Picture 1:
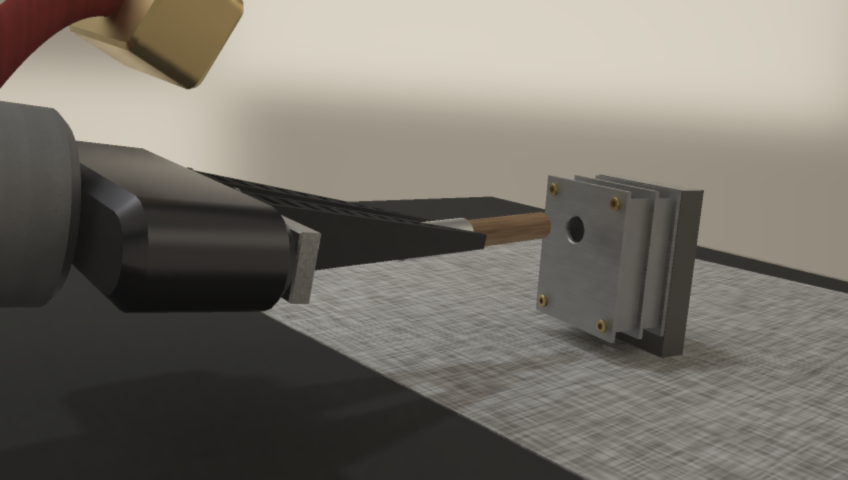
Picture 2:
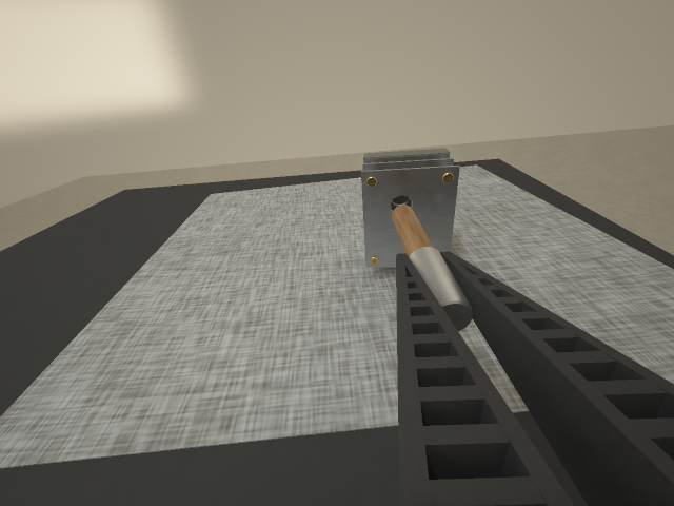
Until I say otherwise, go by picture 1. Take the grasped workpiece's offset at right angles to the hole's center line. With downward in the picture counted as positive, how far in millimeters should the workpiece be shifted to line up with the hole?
+2 mm
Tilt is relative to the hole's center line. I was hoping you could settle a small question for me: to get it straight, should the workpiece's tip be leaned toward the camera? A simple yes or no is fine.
Yes
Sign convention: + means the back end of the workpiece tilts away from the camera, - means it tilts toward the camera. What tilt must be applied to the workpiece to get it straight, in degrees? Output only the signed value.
+8
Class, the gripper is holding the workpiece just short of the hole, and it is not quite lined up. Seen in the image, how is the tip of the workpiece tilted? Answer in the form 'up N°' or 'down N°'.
up 3°
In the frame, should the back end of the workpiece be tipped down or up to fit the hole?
up
